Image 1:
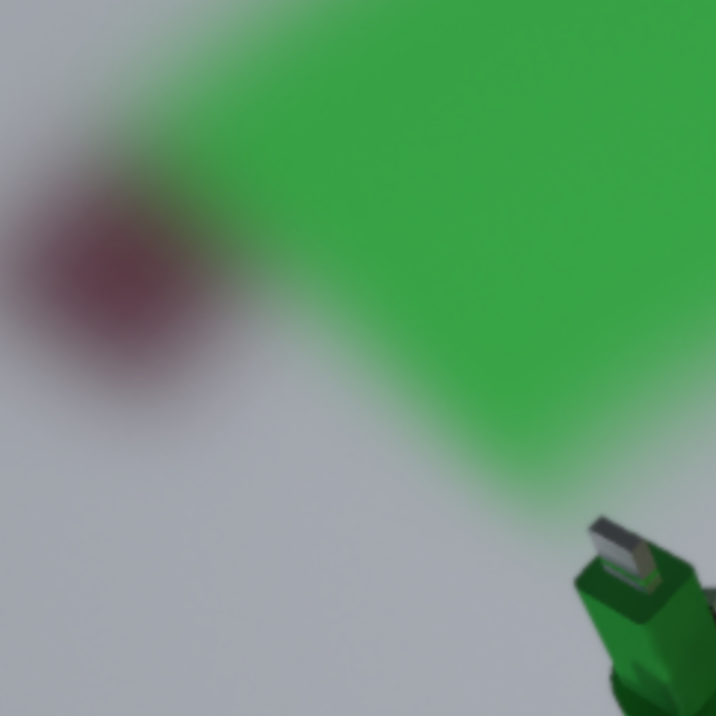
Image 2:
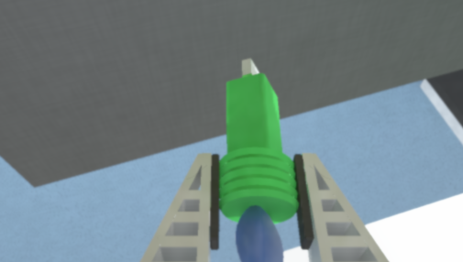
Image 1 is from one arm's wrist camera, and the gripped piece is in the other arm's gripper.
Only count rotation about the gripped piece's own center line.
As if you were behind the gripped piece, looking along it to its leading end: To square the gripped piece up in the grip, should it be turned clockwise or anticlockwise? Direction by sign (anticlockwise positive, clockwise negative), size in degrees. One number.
-23
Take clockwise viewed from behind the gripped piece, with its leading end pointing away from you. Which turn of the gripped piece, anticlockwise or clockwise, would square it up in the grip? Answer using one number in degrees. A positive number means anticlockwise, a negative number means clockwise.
-23
